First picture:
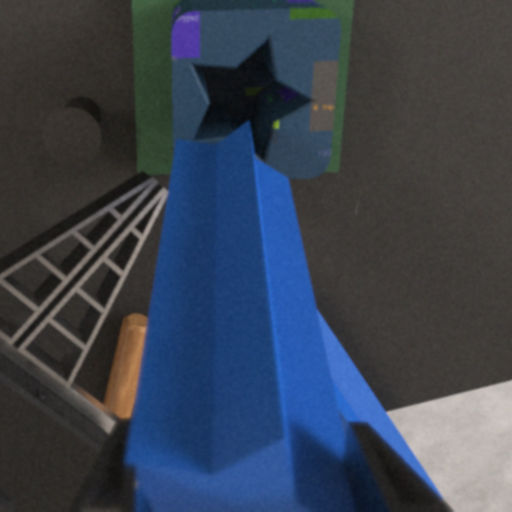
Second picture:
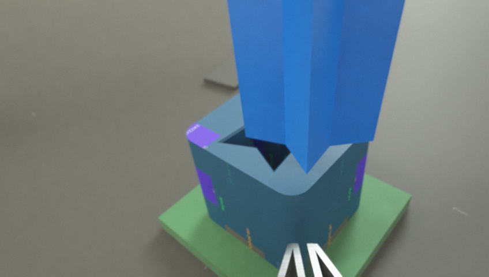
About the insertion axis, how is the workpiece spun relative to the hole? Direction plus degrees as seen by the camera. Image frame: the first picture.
CW 2°

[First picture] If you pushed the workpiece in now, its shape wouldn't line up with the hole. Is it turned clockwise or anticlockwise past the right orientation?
It's turned clockwise past it.

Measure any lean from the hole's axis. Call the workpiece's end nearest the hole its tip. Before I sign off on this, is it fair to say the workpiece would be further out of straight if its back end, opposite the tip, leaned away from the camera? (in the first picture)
Yes

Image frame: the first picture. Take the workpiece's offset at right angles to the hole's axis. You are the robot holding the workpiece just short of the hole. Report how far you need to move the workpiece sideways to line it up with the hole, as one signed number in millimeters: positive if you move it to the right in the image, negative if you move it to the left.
+13.3 mm

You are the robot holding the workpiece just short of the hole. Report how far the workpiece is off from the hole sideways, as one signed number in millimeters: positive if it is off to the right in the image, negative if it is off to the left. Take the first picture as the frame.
-13.3 mm

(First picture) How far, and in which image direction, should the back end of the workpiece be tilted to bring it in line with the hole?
4° to the right

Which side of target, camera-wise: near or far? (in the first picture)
Far.

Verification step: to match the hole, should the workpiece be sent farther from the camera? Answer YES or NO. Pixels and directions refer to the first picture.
NO

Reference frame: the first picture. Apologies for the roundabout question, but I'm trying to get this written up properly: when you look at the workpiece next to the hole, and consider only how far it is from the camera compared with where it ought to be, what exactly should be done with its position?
Move it closer to the camera
